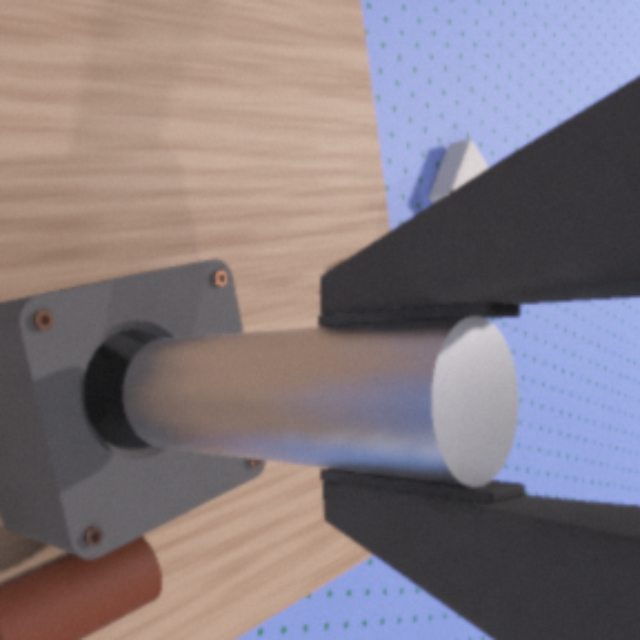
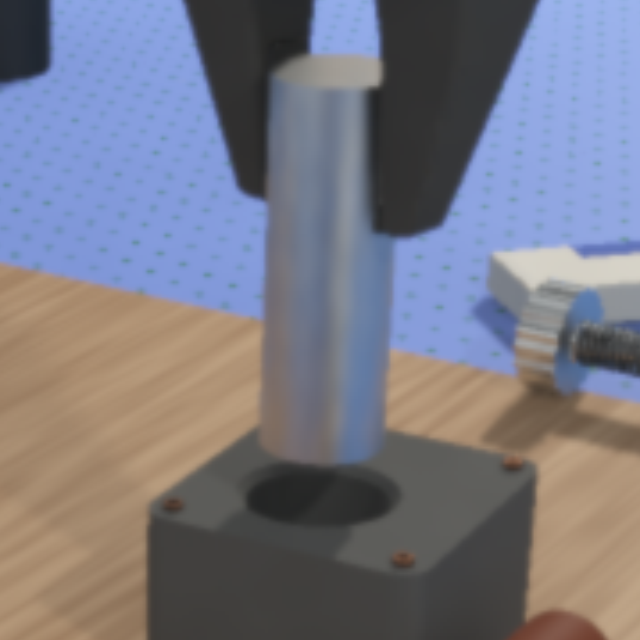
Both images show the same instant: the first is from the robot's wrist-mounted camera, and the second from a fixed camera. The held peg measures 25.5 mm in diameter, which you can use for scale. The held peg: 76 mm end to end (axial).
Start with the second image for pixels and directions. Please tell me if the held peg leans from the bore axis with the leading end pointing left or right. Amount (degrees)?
0 degrees

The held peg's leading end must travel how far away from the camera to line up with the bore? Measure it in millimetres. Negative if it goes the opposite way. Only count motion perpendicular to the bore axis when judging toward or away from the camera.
1
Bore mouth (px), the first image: [140, 389]
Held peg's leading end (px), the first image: [168, 392]
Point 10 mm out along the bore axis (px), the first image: [165, 390]
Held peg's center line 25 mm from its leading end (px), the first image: [243, 394]
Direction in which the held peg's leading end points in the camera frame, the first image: [-0.64, 0.03, 0.76]
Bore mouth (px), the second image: [318, 492]
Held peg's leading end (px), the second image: [321, 440]
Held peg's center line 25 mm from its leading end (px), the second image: [326, 323]
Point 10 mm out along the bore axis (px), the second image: [320, 447]
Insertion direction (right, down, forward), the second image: [0.03, 0.89, 0.45]
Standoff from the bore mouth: 12 mm
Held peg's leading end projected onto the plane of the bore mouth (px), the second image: [319, 493]
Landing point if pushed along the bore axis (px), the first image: [138, 392]
